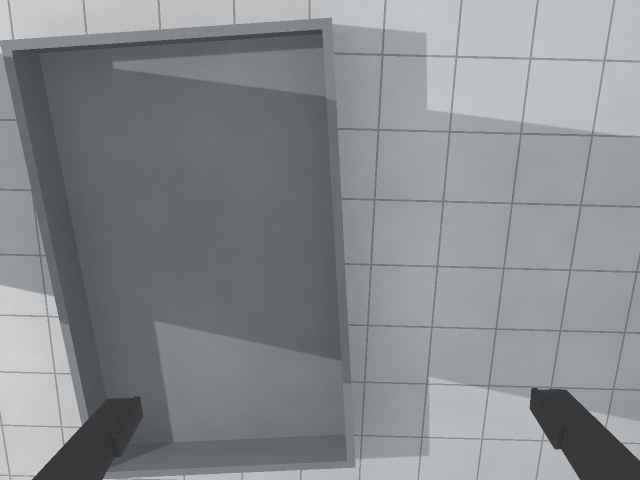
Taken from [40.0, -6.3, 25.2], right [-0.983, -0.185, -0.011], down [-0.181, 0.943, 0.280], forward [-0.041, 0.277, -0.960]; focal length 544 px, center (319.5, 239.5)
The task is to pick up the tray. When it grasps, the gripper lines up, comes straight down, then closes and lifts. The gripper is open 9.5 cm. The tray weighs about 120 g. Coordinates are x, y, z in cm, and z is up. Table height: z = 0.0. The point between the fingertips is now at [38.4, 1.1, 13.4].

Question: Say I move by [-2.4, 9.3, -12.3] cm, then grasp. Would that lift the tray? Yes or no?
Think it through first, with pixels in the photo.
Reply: Open fingertips: [248, 432] and [434, 429]
Their height above the table: 1.1 cm
Way in: clear.
The fingers overlap it by 1.3 cm from their tips.
Width at the pads: 0.3 cm
Once gripped, the pads press on it head-on.
Weight: about 120 g
Center of mass: [205, 264], 11.2 cm horizontally from the middle of where it's gripped
The pads can hold that.
Answer: Yes

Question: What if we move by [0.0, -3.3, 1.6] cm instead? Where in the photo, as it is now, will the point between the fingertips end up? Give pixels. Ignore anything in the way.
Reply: [367, 305]
